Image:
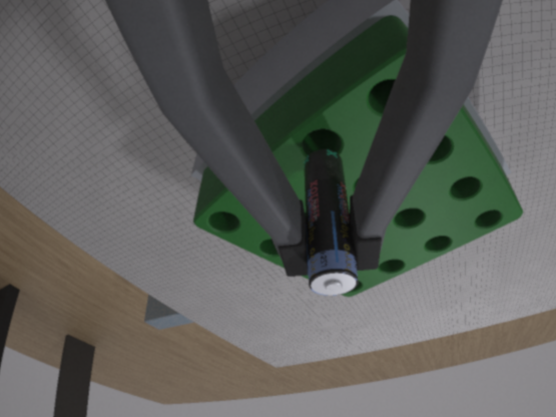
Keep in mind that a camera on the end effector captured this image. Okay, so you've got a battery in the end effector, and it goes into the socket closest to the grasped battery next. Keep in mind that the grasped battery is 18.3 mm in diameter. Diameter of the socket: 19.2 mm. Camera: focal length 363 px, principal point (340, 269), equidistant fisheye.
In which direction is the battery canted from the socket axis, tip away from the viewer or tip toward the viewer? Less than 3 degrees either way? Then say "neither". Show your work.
Tip at (323, 163)
50 mm back along its center line: (330, 250)
If it were straight, that would be at (330, 250)
The difference has a component of 0.0 px away from the viewer
At about 1.43 px/mm, that's 0.0 / 1.43 = 0.0 mm
Its back end leans asin(0.0 / 50) = 0° that way
Answer: neither
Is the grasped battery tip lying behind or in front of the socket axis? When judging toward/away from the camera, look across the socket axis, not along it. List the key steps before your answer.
Tip at (323, 163), socket at (321, 145)
Gap along the axis ≈ 8.3 mm
Pushed straight in, it lands at (322, 152)
Its miss has a component of 6.4 px away from the viewer
Scale that way ≈ 1.55 px/mm
Offset = 6.4 / 1.55 = 4.1 mm
Answer: behind
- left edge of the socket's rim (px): (302, 147)
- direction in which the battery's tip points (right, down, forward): [-0.09, -0.86, 0.51]
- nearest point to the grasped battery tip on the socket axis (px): (322, 157)
